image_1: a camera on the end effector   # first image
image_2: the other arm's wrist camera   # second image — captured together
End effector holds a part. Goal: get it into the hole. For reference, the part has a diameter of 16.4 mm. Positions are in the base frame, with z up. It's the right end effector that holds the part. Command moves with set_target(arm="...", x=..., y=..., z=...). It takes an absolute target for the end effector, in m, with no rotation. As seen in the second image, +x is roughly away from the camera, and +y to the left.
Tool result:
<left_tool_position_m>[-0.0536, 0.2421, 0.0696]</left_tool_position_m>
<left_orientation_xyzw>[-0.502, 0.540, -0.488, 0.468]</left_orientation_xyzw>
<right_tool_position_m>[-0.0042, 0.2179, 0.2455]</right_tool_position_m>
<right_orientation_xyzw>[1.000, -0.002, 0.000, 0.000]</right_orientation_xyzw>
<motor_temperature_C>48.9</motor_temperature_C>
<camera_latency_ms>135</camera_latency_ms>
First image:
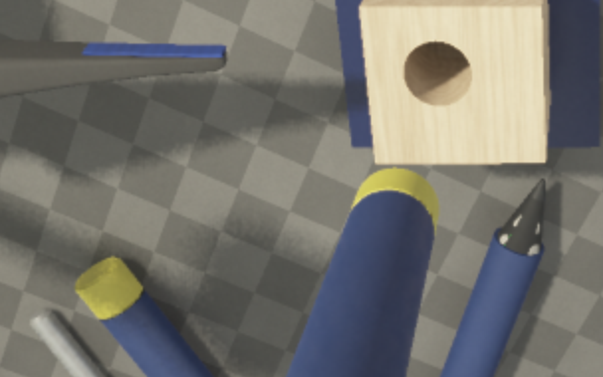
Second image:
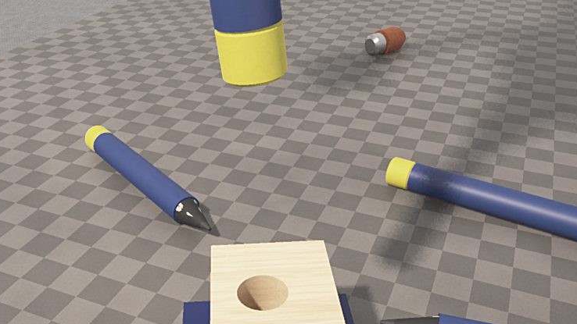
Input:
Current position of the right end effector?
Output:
[-0.0042, 0.2179, 0.2455]
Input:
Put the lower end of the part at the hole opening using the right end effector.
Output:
set_target(arm="right", x=-0.0043, y=0.2167, z=0.1716)
